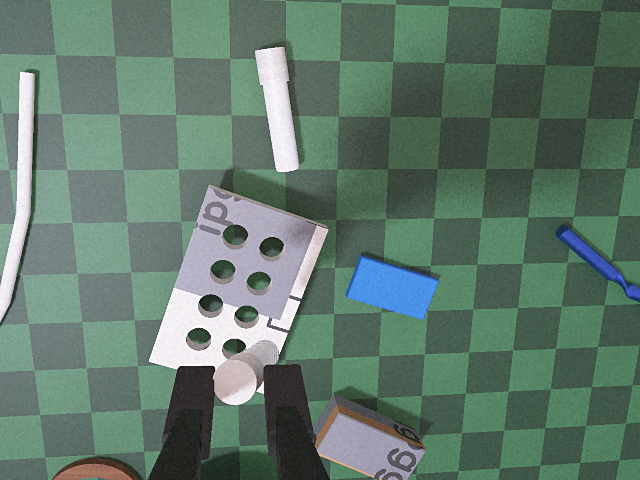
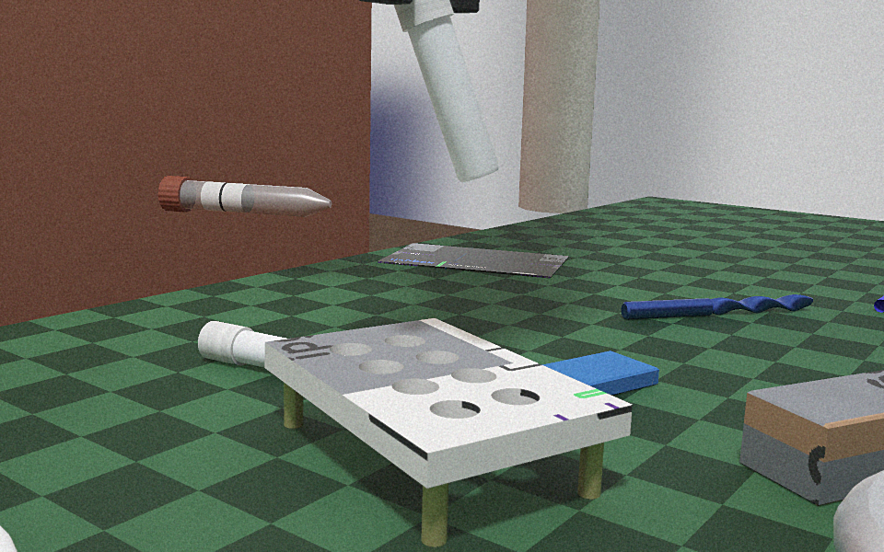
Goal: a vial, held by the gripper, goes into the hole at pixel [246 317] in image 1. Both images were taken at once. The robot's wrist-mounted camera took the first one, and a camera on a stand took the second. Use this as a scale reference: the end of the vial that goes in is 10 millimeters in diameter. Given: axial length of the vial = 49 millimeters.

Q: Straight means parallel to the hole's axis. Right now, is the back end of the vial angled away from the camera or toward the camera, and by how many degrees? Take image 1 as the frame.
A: Toward the camera, 17.5 degrees
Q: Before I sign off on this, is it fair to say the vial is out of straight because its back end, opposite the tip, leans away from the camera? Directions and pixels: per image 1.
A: No
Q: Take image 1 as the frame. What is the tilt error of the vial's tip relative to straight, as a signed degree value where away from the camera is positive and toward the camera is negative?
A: +17.5°
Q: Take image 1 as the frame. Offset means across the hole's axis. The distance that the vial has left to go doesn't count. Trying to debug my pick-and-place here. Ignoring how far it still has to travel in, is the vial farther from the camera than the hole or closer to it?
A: Closer
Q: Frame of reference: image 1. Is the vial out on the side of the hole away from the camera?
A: No
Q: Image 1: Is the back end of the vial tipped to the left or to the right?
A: left
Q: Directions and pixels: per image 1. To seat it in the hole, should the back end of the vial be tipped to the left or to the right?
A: right
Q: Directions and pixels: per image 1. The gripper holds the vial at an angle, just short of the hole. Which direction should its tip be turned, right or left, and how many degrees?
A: Left, 11.0 degrees
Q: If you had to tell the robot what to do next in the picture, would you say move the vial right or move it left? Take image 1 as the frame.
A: I'd say move it left.
